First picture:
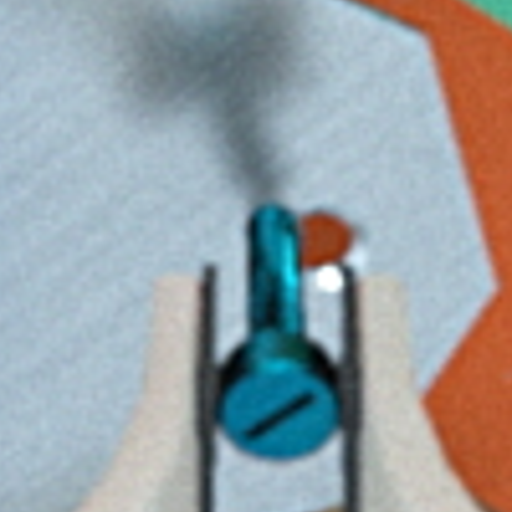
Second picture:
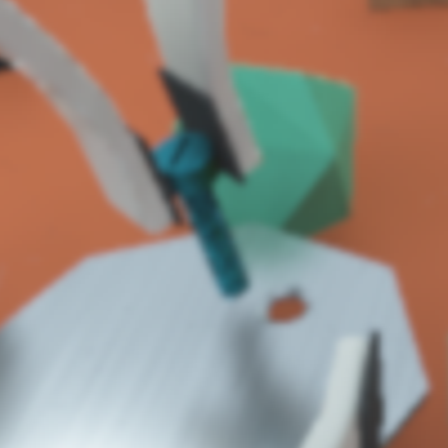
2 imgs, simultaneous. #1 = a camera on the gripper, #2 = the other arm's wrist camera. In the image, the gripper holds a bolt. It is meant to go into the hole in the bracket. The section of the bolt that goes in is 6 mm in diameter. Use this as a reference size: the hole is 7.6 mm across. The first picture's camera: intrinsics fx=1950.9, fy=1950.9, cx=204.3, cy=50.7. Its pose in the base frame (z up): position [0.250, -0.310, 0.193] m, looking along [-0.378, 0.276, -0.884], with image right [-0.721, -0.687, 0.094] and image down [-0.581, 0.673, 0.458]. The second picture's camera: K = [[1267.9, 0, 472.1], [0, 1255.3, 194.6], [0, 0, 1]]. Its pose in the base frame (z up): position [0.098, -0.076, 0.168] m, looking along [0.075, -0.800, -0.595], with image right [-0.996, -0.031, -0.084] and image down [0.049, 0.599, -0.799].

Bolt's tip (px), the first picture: (272, 225)
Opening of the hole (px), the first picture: (321, 248)
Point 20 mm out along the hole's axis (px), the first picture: (351, 359)
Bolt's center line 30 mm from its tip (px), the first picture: (279, 402)
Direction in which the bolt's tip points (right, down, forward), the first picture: [0.01, -0.45, 0.89]
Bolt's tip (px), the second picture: (235, 288)
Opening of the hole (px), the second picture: (285, 304)
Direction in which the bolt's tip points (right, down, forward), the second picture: [0.17, 0.75, 0.64]
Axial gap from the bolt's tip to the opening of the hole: 4 mm
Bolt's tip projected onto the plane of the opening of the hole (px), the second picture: (240, 305)
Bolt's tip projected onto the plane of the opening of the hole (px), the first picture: (267, 203)
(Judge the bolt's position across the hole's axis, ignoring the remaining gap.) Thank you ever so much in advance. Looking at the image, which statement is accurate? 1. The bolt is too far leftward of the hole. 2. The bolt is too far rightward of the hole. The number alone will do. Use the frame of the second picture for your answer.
1
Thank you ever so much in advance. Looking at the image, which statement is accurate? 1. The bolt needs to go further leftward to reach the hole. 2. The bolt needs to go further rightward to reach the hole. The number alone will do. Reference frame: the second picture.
2
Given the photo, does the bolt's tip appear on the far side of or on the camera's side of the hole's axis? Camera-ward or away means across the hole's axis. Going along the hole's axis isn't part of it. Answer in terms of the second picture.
Far side
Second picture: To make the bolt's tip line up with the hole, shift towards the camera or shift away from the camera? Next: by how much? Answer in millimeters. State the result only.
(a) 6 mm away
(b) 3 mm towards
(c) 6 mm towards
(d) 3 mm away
b
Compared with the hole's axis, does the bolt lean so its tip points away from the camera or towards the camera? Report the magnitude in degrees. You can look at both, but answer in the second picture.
Away, 2 deg
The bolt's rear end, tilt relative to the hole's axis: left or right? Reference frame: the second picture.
Left
